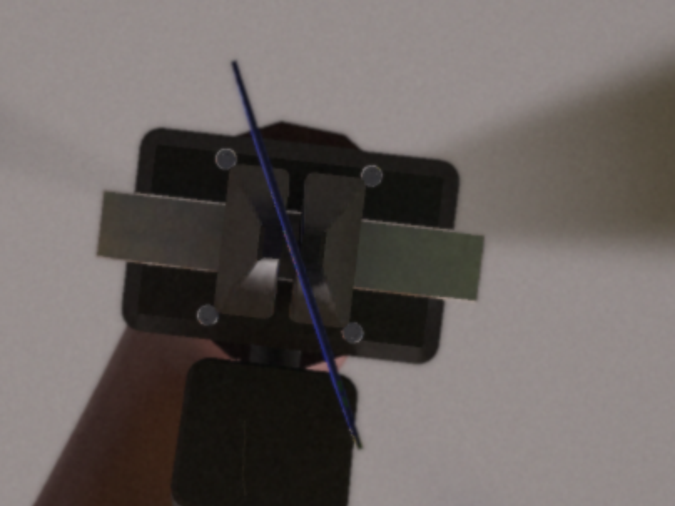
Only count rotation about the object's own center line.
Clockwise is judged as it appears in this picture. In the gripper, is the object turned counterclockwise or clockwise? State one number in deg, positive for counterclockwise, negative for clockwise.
25.0

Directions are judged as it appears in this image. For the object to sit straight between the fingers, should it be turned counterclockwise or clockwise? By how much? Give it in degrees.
Clockwise, 25.0 degrees

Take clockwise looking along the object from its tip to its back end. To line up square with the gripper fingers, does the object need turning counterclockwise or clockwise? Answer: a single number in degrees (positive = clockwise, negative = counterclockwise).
25.0

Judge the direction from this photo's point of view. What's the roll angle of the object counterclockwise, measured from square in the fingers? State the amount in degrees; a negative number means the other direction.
25.0
